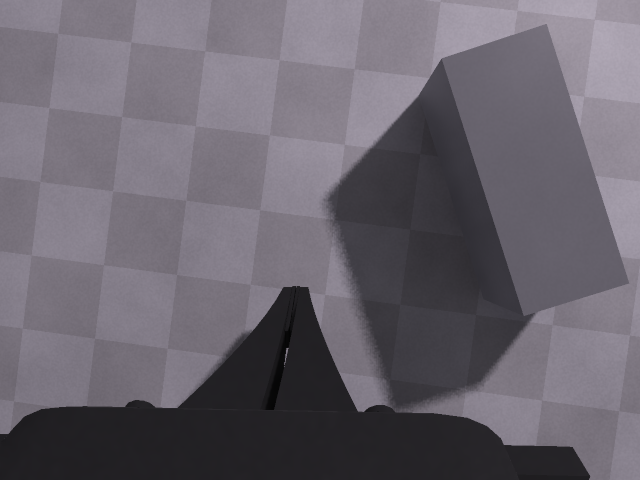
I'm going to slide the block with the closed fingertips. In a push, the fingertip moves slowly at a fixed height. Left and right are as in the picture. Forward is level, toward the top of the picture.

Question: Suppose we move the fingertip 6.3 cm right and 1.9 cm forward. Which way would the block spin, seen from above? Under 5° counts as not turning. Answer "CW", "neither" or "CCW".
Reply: CCW
